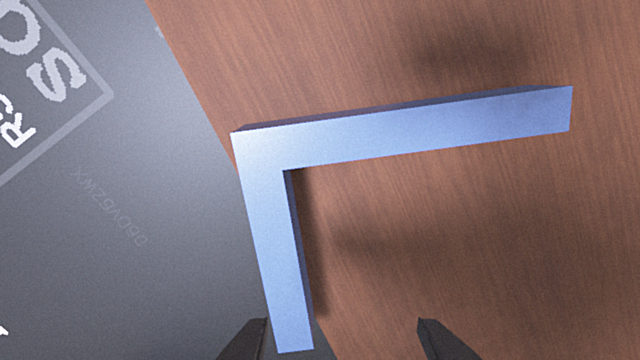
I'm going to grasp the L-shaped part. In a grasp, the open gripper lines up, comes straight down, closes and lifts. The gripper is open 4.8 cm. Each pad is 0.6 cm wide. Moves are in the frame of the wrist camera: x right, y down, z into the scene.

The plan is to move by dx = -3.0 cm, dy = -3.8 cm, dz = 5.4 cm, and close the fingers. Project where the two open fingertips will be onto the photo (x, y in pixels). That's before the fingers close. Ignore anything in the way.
(224, 197) and (322, 198)

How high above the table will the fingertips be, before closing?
0.6 cm

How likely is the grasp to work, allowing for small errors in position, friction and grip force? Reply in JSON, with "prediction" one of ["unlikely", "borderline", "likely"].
{"prediction": "likely"}

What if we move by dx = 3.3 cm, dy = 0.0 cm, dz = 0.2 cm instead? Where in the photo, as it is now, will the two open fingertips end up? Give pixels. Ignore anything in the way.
(369, 321) and (514, 322)

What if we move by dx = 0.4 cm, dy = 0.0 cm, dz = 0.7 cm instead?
(283, 314) and (422, 315)

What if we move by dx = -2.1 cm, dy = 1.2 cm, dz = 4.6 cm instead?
(239, 306) and (342, 307)
